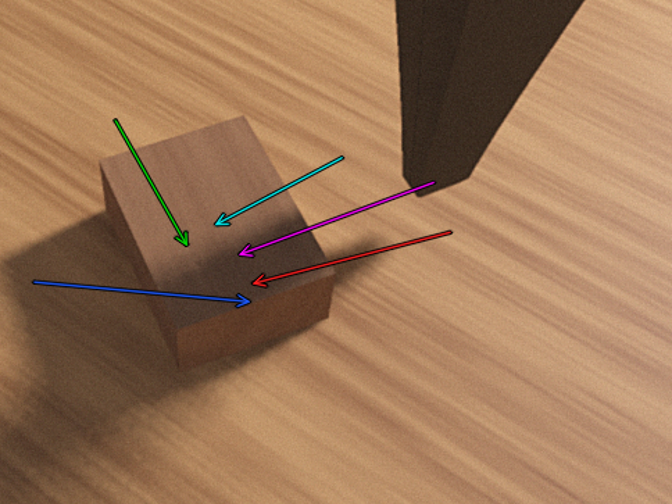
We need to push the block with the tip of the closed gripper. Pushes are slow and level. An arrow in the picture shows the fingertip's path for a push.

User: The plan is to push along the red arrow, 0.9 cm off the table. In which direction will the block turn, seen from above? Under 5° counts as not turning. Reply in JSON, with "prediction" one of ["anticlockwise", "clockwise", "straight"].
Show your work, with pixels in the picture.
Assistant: The push goes from (450, 232) to (253, 283).
In the picture, it goes mostly left.
The center of mass is at (213, 238).
The push's line passes below the center of mass.
Pushing left, below the center of mass, turns it clockwise.
Answer: {"prediction": "clockwise"}
